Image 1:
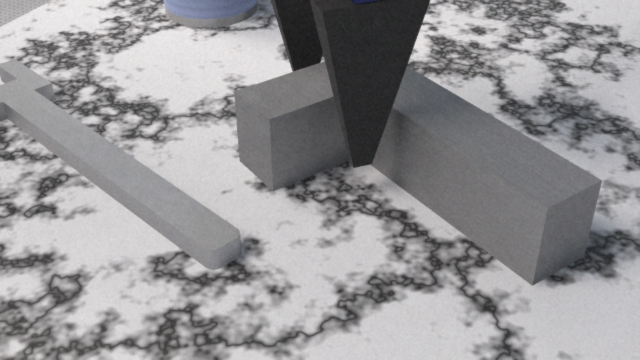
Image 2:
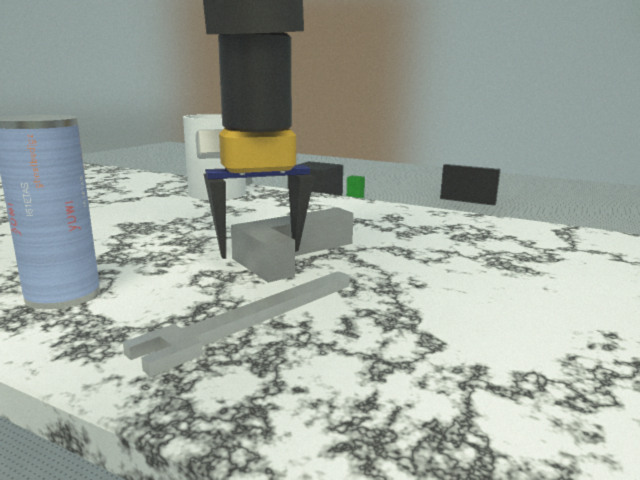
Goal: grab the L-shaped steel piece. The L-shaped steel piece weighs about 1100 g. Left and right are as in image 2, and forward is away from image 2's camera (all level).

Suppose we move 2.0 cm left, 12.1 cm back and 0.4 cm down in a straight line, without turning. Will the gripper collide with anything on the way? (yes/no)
yes
